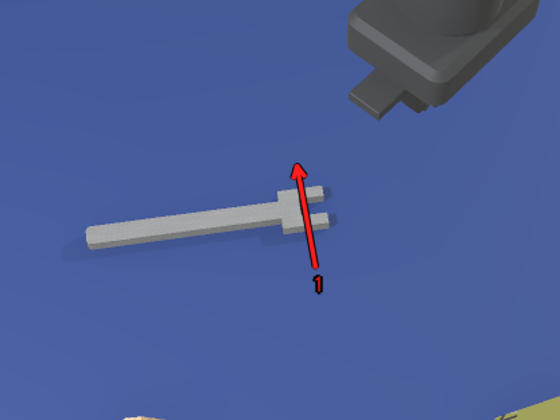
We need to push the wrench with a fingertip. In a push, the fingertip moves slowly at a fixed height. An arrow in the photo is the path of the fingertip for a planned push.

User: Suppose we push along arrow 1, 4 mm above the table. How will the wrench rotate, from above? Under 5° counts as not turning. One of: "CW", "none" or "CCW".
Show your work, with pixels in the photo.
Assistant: The push goes from (315, 266) to (297, 166).
In the photo, it goes mostly up.
The center of mass is at (218, 221).
The push's line passes right of the center of mass.
Pushing up, right of the center of mass, turns it counterclockwise.
Answer: CCW
